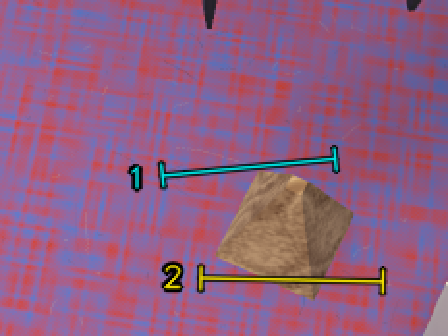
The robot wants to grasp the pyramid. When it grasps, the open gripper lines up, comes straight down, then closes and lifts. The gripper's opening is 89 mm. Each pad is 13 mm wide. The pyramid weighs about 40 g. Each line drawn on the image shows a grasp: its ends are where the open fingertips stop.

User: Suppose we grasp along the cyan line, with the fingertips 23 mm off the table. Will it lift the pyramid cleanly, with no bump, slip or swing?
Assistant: No
